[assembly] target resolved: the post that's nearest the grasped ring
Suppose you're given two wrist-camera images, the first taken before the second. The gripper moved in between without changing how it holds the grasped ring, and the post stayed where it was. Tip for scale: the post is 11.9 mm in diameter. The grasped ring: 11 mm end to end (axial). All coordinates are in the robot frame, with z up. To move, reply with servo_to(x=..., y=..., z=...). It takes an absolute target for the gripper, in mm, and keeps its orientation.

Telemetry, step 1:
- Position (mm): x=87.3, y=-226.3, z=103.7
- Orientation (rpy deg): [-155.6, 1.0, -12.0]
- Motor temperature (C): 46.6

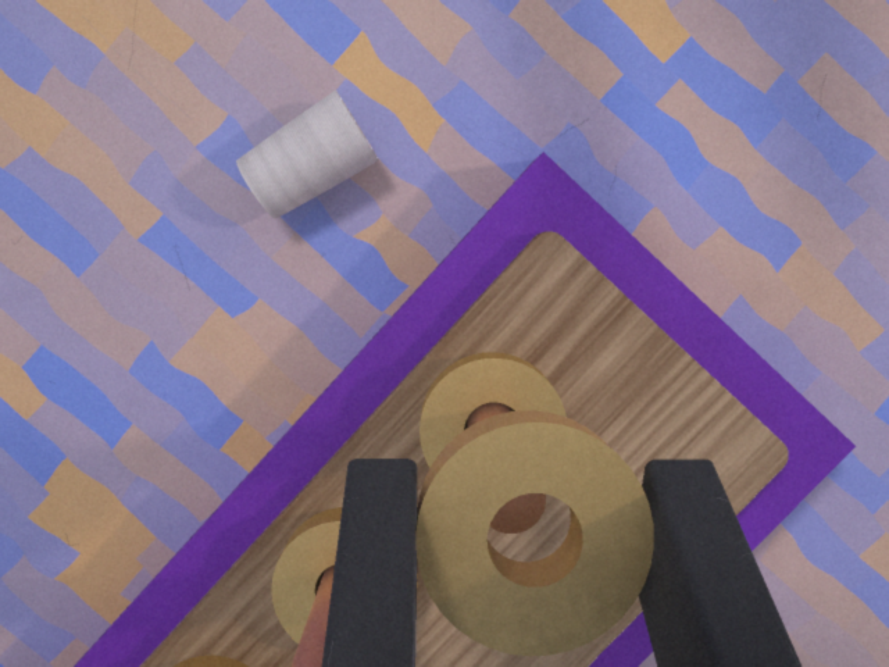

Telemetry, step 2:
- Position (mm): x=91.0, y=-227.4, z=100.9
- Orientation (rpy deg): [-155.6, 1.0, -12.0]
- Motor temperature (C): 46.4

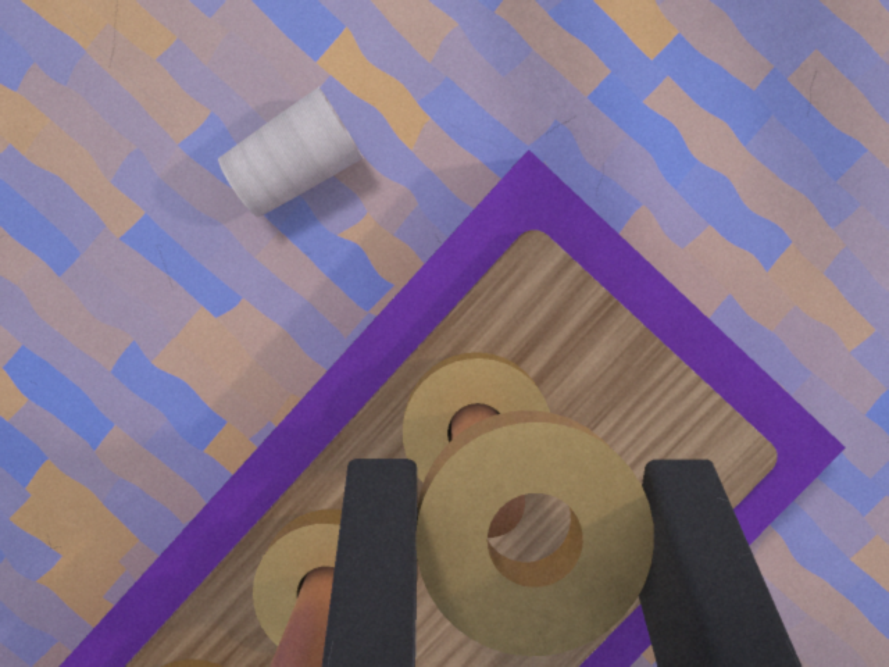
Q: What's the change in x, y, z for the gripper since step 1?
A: x=3.7, y=-1.1, z=-2.8
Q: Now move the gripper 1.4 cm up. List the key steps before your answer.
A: Now at x=91.0, y=-227.4, z=100.9
Move by x=0.0, y=0.0, z=14.0
x: 91.0 + 0.0 = 91.0
y: -227.4 + 0.0 = -227.4
z: 100.9 + 14.0 = 114.9
=> servo_to(x=91.0, y=-227.4, z=114.9)
